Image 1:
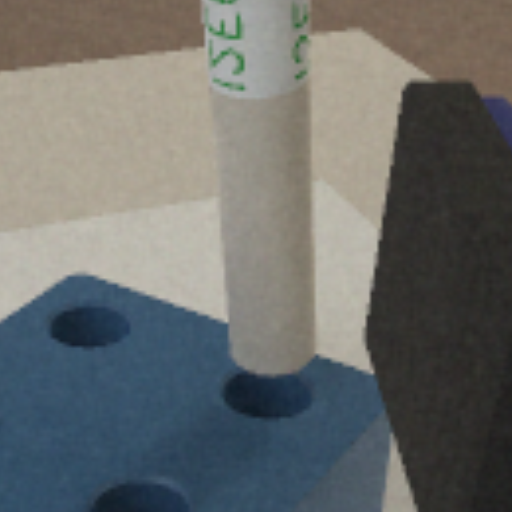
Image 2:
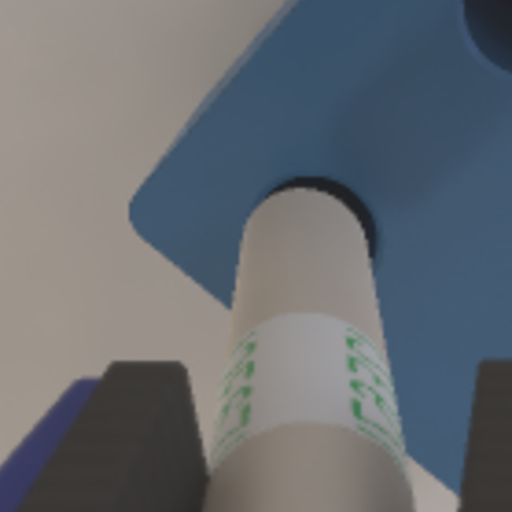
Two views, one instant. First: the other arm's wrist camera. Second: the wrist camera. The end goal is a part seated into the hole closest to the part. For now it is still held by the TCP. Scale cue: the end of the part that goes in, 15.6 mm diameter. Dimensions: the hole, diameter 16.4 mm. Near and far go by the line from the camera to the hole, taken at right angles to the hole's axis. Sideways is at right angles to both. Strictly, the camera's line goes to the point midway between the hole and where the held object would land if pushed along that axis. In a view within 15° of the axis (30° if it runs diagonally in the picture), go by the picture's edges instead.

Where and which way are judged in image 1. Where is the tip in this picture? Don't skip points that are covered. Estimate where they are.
(273, 351)
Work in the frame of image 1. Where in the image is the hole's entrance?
(267, 389)
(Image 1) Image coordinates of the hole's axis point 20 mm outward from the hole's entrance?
(272, 297)
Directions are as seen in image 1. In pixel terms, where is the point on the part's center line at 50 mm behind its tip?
(260, 105)
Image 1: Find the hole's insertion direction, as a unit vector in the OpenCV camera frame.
[0.01, 0.85, 0.52]
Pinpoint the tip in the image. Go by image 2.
(305, 249)
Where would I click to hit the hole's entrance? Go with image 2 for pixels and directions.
(315, 238)
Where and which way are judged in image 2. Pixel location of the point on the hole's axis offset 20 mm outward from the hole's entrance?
(299, 291)
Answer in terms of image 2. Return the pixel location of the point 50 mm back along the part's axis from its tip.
(307, 376)
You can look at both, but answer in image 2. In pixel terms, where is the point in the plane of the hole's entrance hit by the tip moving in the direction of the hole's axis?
(313, 225)
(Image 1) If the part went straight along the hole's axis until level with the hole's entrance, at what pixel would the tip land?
(270, 395)
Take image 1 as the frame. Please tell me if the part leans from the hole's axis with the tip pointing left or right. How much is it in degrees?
Right, 5°
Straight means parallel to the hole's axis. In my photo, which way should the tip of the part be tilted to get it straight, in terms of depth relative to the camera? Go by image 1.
Toward the camera
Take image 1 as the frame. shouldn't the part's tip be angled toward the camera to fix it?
yes
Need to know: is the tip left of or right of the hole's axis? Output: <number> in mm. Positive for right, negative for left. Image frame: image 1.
+0.7
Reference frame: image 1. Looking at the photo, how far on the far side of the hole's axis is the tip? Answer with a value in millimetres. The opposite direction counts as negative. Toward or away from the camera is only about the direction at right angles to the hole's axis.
-1.8
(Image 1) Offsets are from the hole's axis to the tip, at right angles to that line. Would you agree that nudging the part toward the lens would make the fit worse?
Yes
